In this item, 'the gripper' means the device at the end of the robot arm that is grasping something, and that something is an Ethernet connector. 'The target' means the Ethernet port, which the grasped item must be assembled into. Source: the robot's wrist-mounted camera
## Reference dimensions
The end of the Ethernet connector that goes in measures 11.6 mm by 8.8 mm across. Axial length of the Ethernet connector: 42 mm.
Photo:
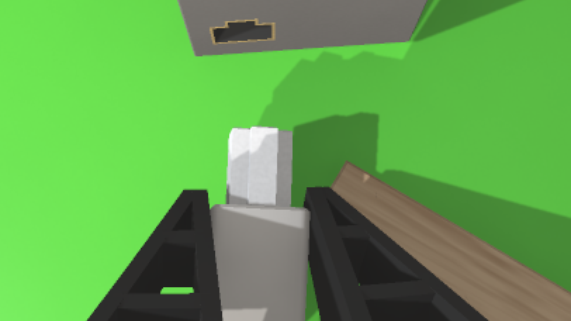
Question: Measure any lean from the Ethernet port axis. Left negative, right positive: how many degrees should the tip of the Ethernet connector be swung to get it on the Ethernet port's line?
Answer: -5°
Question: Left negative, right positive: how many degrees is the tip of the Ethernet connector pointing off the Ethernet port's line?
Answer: 5°
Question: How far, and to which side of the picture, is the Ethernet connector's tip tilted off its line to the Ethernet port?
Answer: 5° to the right
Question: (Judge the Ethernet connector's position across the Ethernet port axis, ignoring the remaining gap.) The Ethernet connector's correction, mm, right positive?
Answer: -2.3 mm
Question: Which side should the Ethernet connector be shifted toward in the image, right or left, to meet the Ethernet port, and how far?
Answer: Left, 2.3 mm
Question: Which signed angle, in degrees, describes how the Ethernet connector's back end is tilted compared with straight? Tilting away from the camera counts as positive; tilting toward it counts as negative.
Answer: +3°
